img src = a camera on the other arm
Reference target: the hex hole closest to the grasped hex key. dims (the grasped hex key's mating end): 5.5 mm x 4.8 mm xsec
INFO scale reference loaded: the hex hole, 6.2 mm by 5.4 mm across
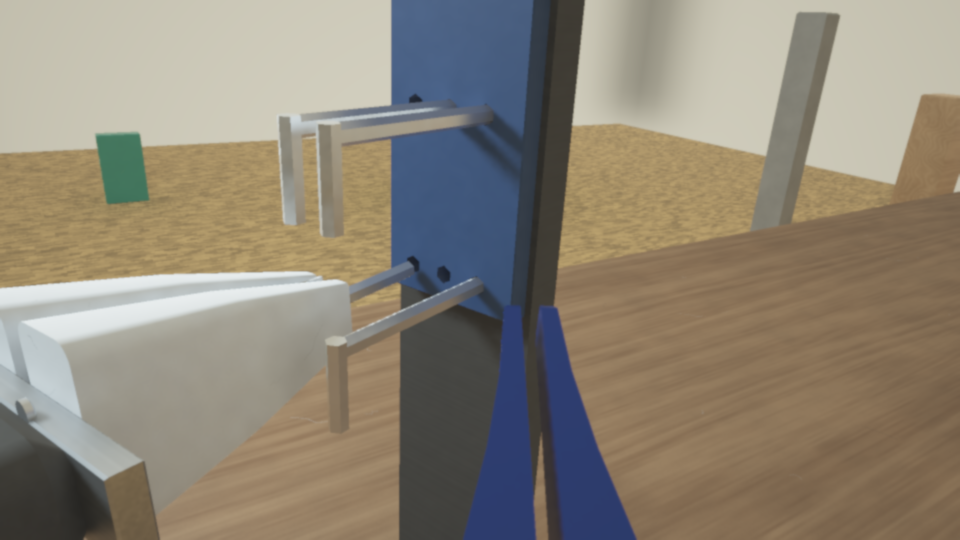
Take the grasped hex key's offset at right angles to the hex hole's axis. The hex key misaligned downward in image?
Yes
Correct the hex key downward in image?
No
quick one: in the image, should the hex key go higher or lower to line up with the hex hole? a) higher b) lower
a
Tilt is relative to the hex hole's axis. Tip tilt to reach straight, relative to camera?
2° away from the camera.
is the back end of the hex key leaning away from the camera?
yes
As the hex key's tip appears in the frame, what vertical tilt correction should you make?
Tip tilted down
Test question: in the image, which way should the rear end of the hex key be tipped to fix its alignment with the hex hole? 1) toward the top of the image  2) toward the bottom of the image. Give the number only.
1
